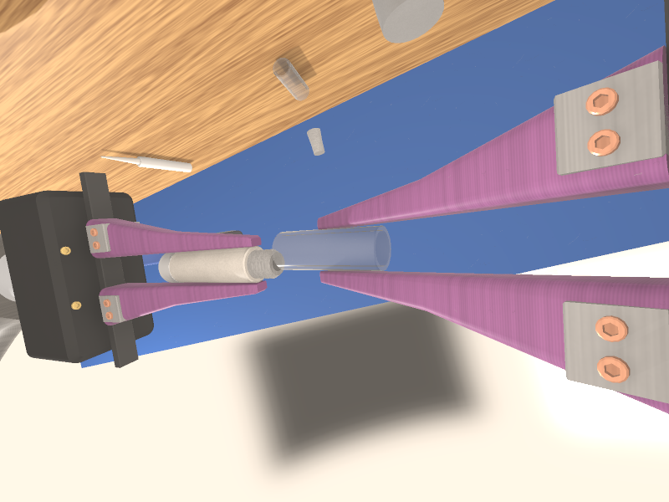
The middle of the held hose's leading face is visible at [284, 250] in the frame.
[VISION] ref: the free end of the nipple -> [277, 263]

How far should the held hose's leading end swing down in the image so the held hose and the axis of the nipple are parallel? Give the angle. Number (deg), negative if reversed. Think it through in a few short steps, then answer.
Leading end at [284, 250]
50 mm back along its center line: [375, 248]
If it were straight, that would be at [376, 245]
The difference has a component of 2.6 px down in the image
At about 2.31 px/mm, that's 2.6 / 2.31 = 1.1 mm
Its back end leans asin(1.1 / 50) = 1° that way, so its leading end points up in the image
=> +1
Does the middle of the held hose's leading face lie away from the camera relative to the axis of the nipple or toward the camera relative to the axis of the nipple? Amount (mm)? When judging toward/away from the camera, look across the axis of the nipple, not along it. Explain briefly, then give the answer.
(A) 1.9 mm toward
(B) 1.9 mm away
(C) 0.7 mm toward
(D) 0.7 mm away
Leading end at [284, 250], nipple at [277, 263]
Gap along the axis ≈ 3.2 mm
Pushed straight on, it lands at [279, 251]
Its miss has a component of 2.4 px away from the camera
Scale that way ≈ 1.24 px/mm
Offset = 2.4 / 1.24 = 1.9 mm
=> B
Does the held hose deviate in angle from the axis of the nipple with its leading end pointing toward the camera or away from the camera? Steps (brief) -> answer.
If it were straight, the held hose would be seen about 53° from end-on
It's seen about 51° from end-on
Its back end leans 53 - 51 = 2° toward the camera, so its leading end points away from the camera
=> Away
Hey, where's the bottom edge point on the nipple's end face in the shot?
[277, 275]
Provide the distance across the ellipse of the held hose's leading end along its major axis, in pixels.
38 px
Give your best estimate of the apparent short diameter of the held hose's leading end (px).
24 px
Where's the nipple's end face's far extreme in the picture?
[284, 263]
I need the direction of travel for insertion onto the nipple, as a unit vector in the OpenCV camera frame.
[-0.88, 0.04, 0.48]
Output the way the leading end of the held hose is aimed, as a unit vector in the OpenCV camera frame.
[-0.86, 0.02, 0.50]
